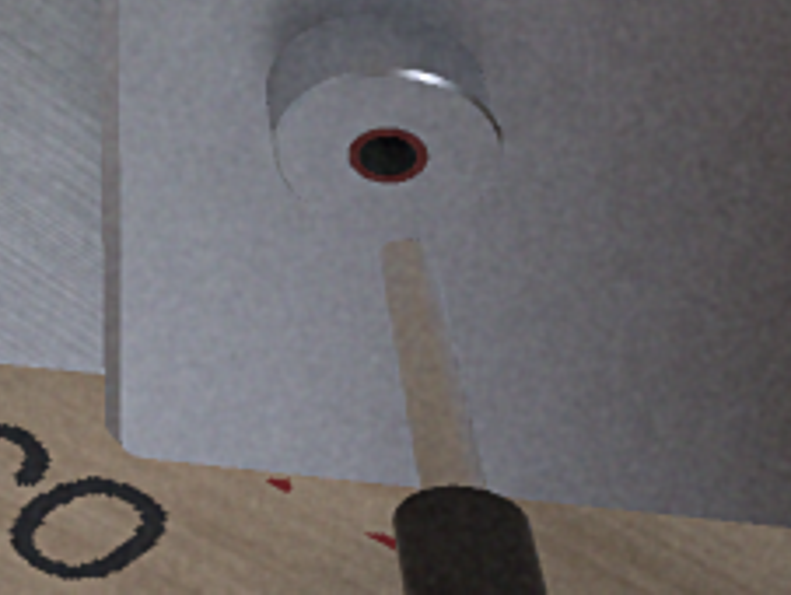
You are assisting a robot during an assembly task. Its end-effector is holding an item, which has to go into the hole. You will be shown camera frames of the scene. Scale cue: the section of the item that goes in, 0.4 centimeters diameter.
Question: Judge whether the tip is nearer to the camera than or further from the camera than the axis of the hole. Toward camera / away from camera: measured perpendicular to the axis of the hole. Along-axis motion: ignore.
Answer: Nearer

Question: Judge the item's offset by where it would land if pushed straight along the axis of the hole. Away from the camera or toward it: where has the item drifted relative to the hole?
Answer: Toward it

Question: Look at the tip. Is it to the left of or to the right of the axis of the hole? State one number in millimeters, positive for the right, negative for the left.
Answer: 0

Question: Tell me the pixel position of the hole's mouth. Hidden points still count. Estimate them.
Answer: (387,155)

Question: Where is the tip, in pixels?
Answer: (404,250)

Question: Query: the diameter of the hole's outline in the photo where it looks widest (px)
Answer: 58

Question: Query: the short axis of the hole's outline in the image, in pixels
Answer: 40

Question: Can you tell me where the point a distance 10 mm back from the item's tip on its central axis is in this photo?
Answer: (433,390)

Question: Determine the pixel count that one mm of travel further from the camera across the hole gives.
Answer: 9.1

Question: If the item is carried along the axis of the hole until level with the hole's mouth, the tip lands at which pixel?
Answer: (381,144)
